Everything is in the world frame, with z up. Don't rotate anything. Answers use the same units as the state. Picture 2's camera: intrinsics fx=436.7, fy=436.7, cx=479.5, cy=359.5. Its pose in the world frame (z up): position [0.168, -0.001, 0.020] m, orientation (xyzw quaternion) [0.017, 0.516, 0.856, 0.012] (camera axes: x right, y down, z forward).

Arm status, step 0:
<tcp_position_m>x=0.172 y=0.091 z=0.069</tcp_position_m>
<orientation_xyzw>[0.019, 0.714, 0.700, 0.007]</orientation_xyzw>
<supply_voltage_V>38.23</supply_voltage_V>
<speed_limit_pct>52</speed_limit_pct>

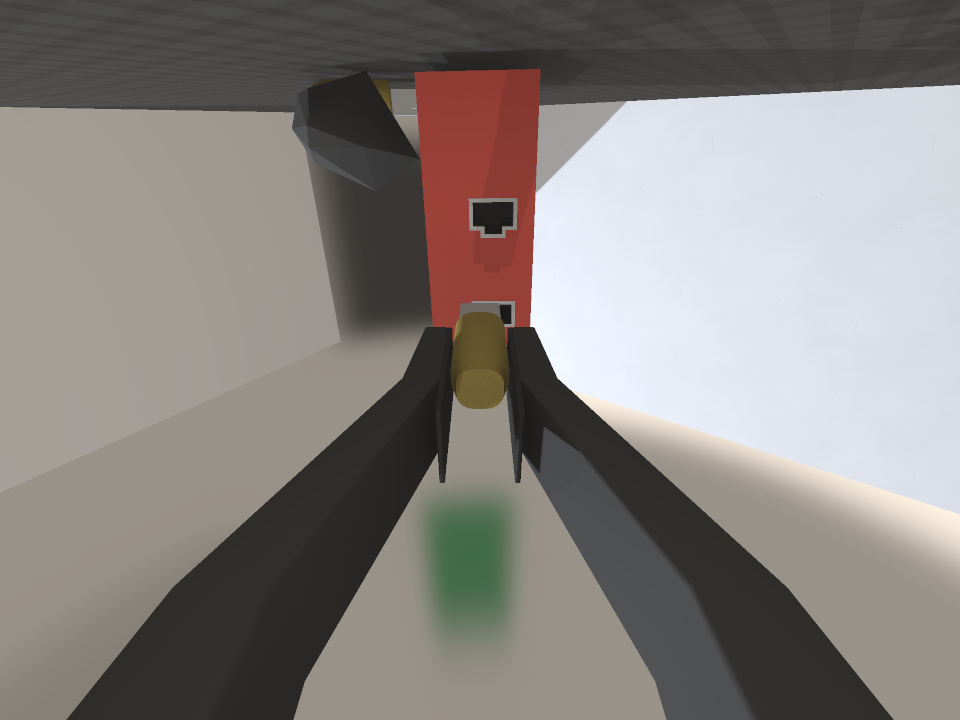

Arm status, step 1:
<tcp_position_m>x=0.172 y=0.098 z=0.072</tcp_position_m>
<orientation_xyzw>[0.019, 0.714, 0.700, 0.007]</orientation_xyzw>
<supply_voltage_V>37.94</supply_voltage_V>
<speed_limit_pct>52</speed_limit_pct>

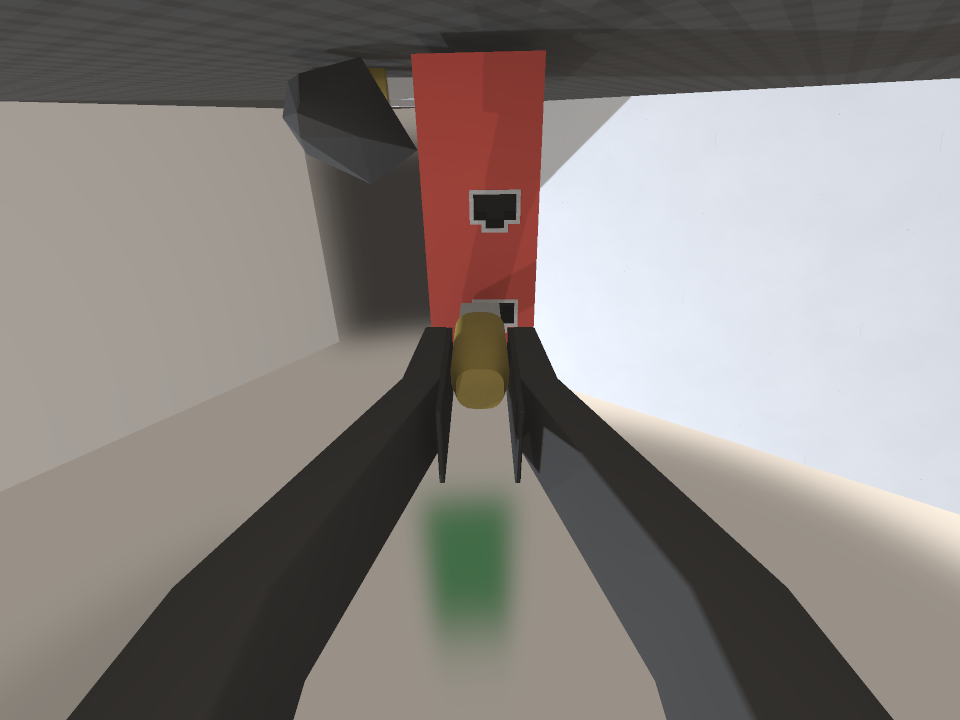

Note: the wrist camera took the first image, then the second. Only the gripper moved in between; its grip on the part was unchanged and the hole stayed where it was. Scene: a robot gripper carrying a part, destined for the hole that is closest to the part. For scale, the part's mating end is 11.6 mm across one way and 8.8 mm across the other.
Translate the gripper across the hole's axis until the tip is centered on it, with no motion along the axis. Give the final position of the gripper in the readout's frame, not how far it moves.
x=0.167 y=0.098 z=0.072
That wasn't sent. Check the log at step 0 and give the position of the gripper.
x=0.172 y=0.091 z=0.069
